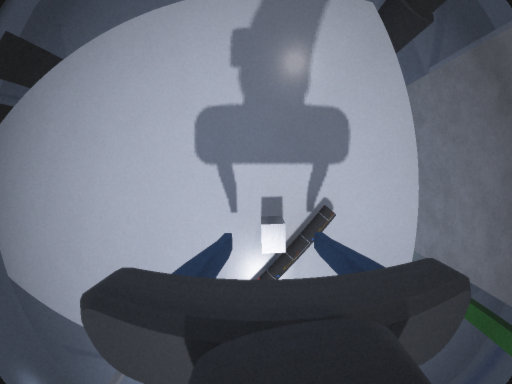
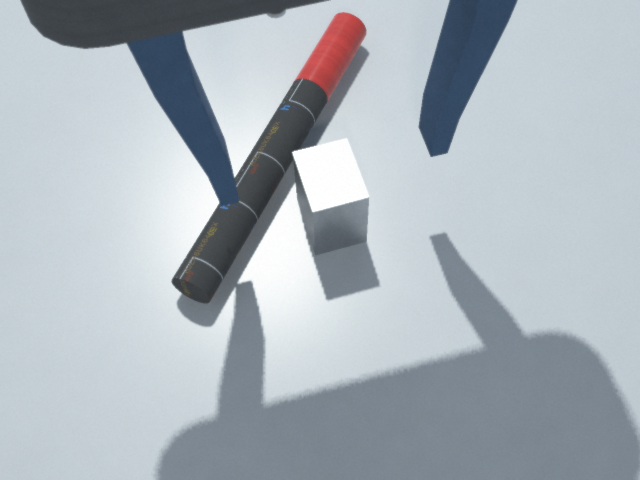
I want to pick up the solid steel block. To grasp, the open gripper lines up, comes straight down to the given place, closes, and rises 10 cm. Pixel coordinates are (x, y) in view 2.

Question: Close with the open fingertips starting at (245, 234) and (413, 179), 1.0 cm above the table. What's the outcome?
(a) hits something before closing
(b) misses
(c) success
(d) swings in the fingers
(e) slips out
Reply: a
